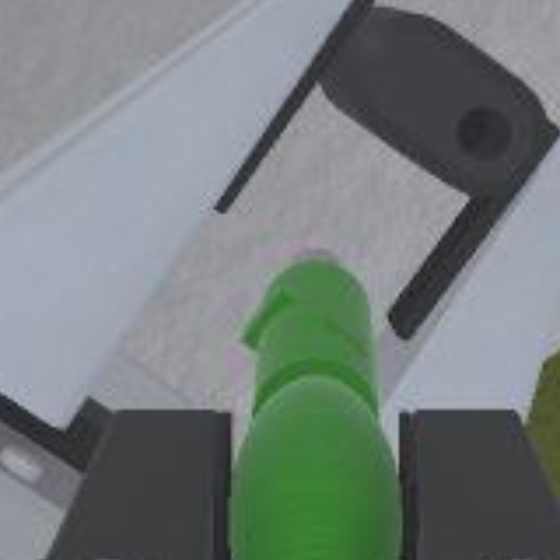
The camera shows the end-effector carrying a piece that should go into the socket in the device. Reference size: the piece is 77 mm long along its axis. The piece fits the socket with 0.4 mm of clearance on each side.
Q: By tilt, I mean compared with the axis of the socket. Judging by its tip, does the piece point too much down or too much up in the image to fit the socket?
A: up
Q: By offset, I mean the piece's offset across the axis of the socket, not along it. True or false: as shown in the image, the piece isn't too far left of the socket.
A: False
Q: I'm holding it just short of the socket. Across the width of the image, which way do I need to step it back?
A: To the right.
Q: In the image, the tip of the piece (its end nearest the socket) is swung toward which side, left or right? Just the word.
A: right
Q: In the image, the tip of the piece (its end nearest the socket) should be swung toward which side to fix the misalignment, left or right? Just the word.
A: left
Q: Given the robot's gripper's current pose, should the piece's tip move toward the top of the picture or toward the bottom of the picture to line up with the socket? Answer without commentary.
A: up
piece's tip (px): (315, 273)
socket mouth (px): (484, 133)
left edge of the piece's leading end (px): (287, 273)
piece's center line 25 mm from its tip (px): (315, 355)
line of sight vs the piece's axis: 16°
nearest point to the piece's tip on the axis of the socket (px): (550, 164)
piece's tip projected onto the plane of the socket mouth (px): (281, 228)
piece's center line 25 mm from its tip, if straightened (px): (347, 317)
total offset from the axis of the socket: 25 mm
